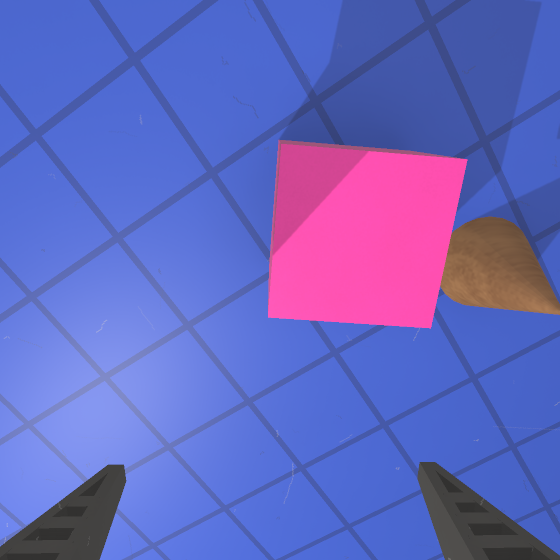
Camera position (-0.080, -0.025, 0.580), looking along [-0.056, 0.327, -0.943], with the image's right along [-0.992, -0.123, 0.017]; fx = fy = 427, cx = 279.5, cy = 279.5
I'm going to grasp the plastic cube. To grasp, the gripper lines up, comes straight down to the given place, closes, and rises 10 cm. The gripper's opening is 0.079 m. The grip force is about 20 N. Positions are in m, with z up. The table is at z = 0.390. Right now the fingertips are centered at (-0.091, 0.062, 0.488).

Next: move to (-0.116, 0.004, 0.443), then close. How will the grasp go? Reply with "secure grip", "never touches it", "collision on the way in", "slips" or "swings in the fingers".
secure grip
